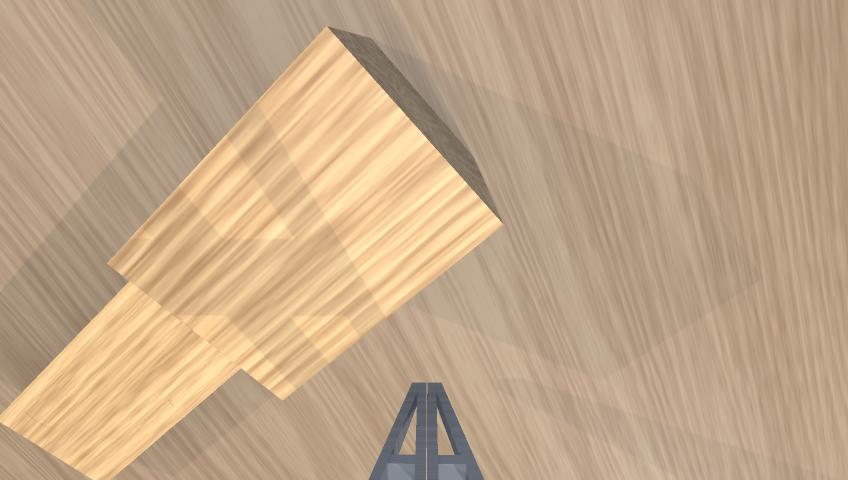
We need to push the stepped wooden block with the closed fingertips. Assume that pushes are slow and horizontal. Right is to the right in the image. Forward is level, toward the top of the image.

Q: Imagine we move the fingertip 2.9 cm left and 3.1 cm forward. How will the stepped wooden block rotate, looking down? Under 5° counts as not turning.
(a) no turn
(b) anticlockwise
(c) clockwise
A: a
